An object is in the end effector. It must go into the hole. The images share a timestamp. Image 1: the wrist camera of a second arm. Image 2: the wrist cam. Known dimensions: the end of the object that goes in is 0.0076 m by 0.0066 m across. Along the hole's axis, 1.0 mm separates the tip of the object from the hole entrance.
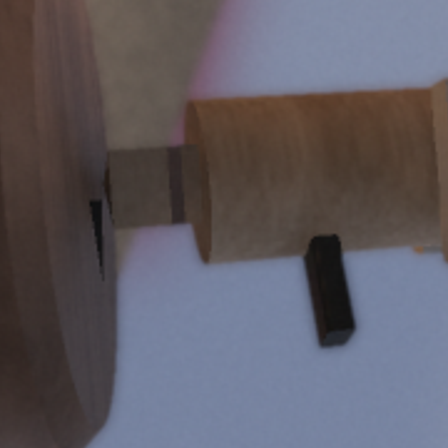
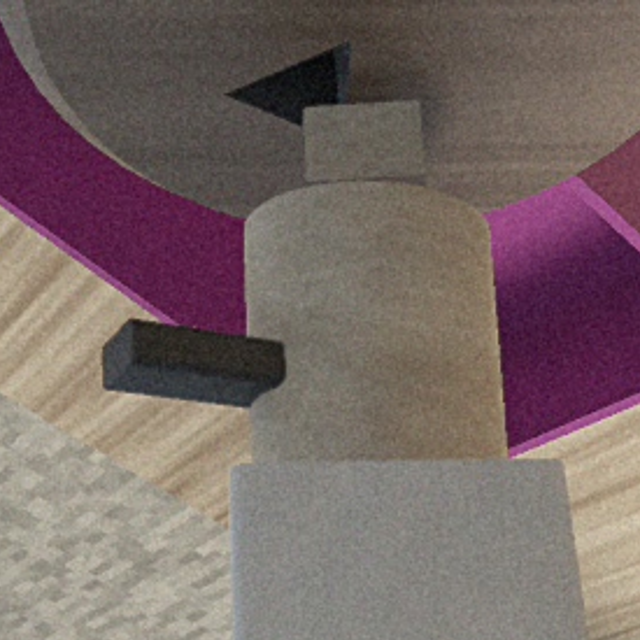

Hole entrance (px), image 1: (98, 228)
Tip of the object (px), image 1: (108, 188)
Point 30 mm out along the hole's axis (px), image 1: (420, 202)
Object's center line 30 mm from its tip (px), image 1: (412, 166)
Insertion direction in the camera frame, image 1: [-0.97, 0.08, -0.22]
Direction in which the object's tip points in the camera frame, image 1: [-0.90, 0.08, -0.42]
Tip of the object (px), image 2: (361, 120)
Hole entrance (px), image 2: (305, 94)
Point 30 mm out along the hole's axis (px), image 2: (336, 499)
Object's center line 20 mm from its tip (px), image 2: (377, 407)
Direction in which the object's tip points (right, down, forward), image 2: [-0.05, -0.98, 0.18]
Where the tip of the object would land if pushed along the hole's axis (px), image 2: (360, 108)
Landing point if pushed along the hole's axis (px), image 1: (96, 188)

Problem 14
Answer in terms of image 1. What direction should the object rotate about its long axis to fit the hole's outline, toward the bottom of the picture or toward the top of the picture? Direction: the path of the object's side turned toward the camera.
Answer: Down

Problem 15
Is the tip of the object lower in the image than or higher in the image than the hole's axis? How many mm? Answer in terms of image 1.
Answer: Higher, 4 mm

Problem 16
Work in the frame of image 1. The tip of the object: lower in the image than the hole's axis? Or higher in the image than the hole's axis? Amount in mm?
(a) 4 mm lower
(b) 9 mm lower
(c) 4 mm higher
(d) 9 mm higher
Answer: c

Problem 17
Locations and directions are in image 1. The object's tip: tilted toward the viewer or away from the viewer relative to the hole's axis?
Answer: Toward

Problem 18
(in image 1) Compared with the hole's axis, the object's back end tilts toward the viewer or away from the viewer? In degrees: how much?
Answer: Away, 12 degrees

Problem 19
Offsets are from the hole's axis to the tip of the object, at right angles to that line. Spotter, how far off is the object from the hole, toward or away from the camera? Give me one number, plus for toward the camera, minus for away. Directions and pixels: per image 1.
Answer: -1 mm

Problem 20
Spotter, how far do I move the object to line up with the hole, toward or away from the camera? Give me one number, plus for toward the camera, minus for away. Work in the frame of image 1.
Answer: +1 mm
